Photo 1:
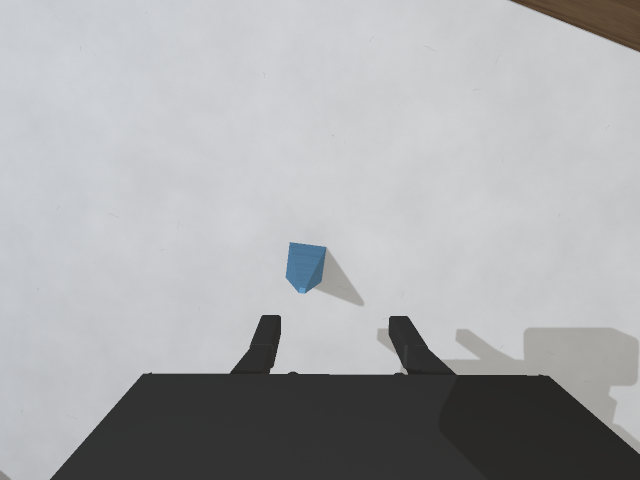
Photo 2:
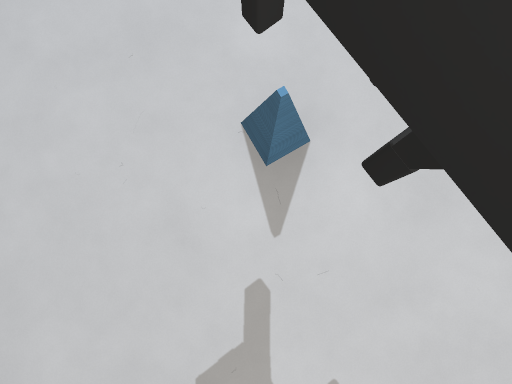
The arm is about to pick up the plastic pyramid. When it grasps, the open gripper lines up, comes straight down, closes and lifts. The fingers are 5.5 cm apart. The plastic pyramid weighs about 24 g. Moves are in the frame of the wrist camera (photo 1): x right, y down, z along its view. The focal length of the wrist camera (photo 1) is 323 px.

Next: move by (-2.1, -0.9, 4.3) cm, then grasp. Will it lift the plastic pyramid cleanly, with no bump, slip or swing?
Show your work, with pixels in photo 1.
Open fingertips: (257, 293) and (342, 294)
Their height above the table: 7.2 cm
Way in: clear.
Between the pads: nothing. They close 0.2 cm short of it.
Answer: No

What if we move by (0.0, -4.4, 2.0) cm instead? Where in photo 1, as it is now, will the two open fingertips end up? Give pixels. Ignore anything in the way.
(285, 239) and (381, 240)

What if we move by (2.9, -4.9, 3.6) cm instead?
(335, 231) and (423, 232)

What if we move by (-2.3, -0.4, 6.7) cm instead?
(260, 295) and (336, 295)
